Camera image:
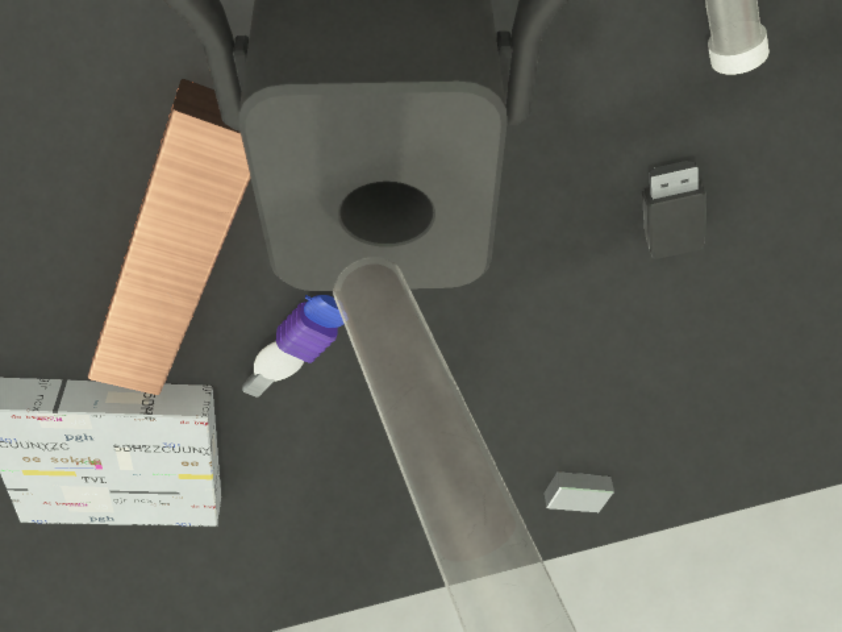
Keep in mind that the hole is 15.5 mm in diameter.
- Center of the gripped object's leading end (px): (366, 282)
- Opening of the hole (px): (386, 215)
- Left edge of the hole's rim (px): (340, 215)
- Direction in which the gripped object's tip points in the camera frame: [-0.32, -0.65, 0.69]
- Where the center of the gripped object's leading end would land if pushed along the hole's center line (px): (367, 251)
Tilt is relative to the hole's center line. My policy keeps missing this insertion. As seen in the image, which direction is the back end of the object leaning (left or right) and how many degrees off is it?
Right, 16 degrees
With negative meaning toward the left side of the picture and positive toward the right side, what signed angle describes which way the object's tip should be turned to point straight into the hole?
+16°
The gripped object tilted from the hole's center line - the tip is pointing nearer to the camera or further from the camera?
Further
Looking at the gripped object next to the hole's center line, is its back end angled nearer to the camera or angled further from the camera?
Nearer
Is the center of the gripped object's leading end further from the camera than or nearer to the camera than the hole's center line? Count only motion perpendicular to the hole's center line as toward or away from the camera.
Further
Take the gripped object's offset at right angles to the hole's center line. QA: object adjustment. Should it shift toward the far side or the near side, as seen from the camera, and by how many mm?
Near side, 9.4 mm
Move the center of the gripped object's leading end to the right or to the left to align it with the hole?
Right
